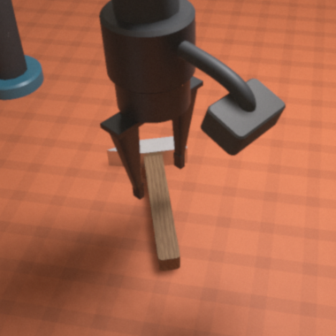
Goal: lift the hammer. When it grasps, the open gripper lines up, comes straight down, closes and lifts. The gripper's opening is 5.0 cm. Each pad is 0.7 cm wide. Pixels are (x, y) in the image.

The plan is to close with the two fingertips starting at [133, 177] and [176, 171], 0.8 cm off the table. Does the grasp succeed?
Yes
